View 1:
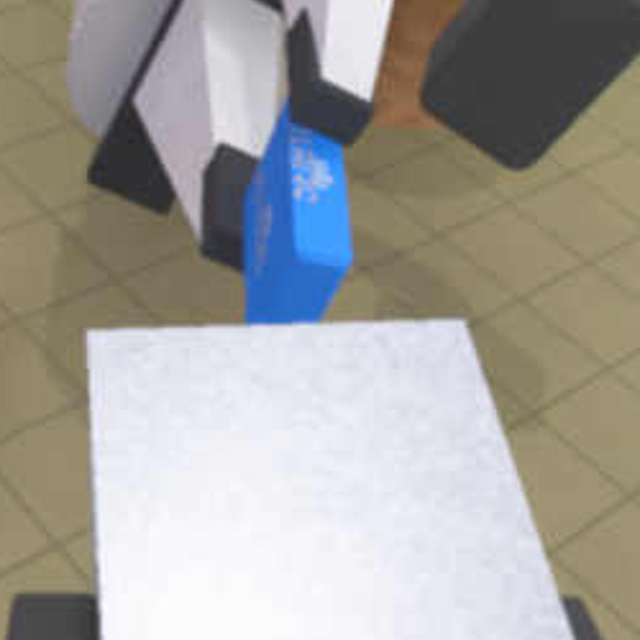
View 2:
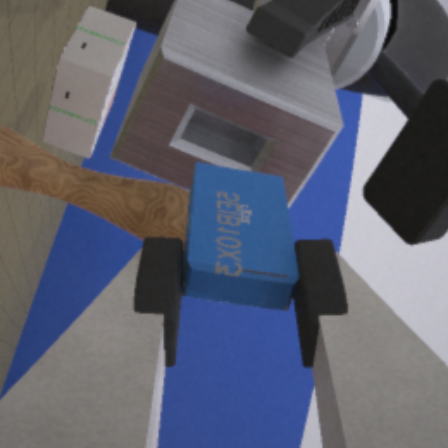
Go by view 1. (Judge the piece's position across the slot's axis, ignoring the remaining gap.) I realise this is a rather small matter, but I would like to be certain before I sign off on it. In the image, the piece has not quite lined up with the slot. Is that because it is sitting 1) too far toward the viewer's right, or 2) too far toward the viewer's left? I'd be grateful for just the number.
1
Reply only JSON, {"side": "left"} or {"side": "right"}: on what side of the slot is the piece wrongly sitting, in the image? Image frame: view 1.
{"side": "right"}
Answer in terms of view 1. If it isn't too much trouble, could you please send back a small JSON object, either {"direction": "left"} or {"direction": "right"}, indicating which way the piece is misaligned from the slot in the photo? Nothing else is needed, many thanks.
{"direction": "right"}
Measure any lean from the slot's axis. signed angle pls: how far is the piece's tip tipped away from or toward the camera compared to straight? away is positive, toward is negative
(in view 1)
-2°
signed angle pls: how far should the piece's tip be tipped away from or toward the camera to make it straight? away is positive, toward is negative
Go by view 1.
+2°
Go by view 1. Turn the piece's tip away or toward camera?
away
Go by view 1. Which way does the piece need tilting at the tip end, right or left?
Right
